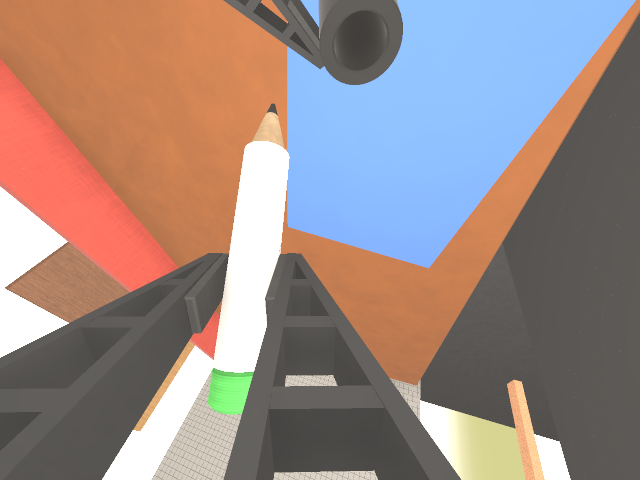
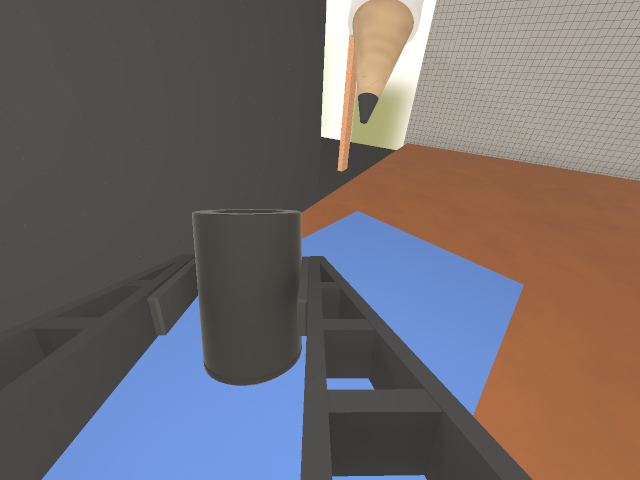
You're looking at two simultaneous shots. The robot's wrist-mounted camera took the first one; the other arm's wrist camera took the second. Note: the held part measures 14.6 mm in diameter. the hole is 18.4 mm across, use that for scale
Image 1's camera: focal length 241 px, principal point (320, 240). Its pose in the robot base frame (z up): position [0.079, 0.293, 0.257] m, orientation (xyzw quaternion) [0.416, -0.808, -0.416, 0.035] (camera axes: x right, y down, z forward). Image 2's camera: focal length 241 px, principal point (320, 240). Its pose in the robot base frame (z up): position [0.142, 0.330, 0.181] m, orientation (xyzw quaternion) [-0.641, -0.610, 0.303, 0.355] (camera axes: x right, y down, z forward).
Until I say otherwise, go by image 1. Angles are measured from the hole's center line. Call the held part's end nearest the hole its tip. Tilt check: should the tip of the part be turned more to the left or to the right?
left

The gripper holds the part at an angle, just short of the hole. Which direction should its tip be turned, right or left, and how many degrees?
Left, 3.9 degrees

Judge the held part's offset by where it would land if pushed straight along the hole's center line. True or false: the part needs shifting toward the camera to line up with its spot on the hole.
True

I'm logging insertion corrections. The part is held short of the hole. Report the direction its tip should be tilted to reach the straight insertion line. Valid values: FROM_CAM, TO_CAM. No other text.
FROM_CAM

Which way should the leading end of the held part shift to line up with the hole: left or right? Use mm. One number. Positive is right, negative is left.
31.0

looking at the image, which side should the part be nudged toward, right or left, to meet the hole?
right
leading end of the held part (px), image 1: (273, 104)
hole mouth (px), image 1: (360, 44)
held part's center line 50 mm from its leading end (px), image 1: (256, 243)
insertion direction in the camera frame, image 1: [-0.01, -0.91, 0.42]
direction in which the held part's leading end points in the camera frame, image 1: [0.05, -0.97, 0.24]
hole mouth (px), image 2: (249, 211)
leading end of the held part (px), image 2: (363, 122)
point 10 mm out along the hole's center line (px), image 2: (248, 174)
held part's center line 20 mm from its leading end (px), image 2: (382, 25)
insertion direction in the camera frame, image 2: [-0.01, 0.99, 0.17]
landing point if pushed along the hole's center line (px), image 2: (360, 215)
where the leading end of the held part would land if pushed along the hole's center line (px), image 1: (276, 70)
